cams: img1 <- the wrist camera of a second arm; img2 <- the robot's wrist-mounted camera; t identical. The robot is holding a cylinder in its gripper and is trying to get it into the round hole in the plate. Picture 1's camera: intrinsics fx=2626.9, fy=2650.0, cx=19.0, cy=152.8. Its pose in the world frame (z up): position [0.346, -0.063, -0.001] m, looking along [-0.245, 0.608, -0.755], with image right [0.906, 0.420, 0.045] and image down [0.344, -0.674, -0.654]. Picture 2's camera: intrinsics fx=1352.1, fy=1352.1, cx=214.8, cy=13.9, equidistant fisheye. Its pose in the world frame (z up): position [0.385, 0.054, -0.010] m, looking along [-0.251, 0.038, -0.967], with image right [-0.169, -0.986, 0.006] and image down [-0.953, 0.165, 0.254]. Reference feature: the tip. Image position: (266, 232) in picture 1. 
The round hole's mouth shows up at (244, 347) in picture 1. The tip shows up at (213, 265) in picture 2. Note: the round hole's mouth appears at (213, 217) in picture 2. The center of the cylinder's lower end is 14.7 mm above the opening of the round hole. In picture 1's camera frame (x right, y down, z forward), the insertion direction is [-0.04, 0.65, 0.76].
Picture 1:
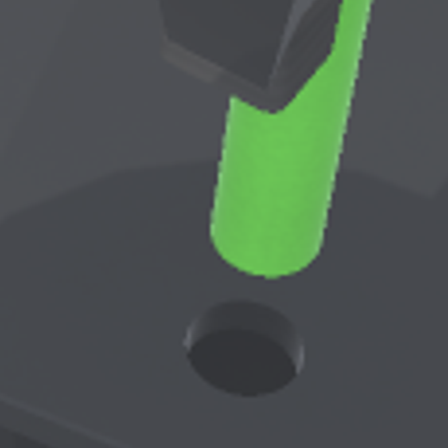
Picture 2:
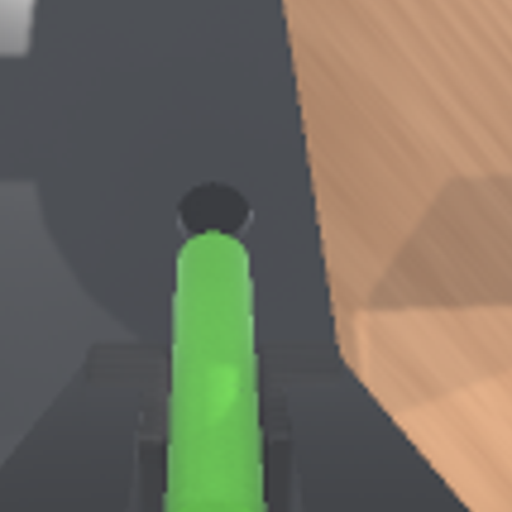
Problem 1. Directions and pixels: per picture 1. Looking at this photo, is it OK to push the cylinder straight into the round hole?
Yes. It's lined up and straight, so guide it straight in.
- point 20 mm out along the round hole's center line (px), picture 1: (273, 189)
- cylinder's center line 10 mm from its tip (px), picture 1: (281, 147)
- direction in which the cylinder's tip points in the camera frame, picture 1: [-0.05, 0.65, 0.75]
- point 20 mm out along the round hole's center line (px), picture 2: (214, 284)
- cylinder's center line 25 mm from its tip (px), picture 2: (214, 367)
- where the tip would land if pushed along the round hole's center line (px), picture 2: (212, 217)
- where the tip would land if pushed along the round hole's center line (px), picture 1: (245, 346)
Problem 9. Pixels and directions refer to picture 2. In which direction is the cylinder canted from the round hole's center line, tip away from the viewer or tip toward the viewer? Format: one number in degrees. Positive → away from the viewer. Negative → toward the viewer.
0
